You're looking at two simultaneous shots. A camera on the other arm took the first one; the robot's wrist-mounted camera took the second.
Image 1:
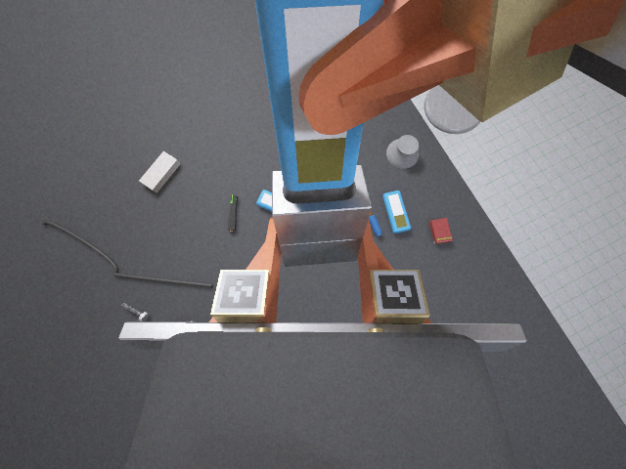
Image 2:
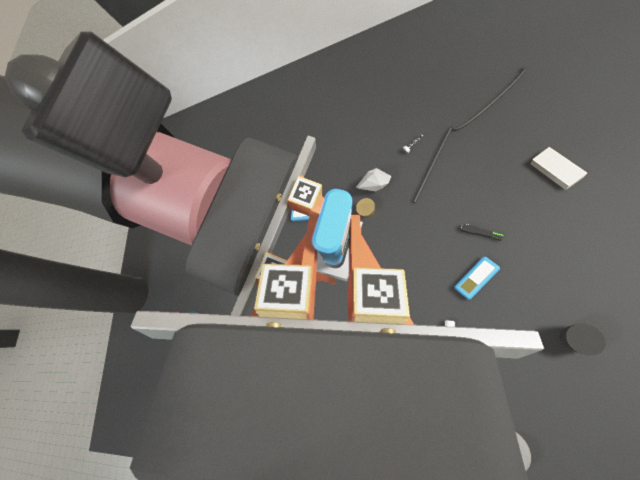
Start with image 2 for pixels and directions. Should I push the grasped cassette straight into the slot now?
Yes. It's lined up and straight, so guide it straight in.
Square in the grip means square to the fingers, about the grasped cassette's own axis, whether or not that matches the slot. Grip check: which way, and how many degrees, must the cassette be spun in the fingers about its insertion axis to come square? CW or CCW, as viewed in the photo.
CCW 14°
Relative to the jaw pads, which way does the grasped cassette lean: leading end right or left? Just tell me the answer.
Right
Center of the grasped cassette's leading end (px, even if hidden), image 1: (318, 180)
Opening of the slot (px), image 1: (319, 188)
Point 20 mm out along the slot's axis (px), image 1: (319, 143)
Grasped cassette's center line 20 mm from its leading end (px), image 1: (318, 131)
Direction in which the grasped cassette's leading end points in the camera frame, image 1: [0.01, 0.51, 0.86]
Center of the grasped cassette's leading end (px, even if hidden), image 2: (336, 243)
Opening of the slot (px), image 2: (337, 245)
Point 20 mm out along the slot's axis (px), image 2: (336, 239)
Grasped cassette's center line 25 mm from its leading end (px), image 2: (335, 235)
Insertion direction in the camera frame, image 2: [0.09, 0.17, 0.98]
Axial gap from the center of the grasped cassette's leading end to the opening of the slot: 4 mm
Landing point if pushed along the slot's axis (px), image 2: (337, 244)
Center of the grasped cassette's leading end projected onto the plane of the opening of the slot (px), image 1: (318, 189)
